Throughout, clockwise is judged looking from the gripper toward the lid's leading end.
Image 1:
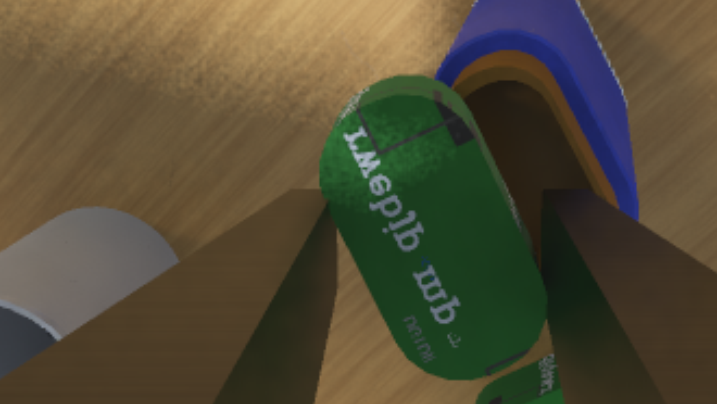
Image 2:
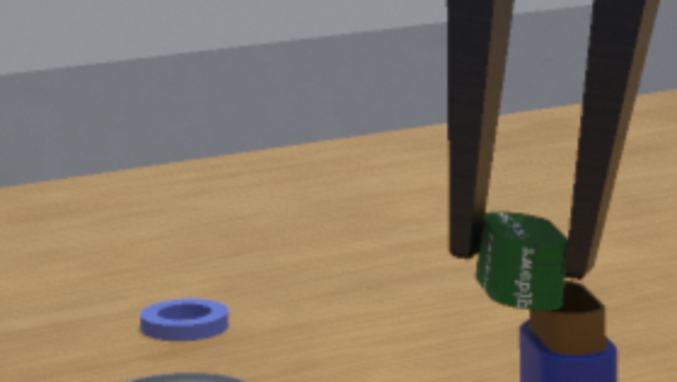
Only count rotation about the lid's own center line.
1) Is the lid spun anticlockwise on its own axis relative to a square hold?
yes
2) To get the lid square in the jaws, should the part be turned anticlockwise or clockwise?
clockwise
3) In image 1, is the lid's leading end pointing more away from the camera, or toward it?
away
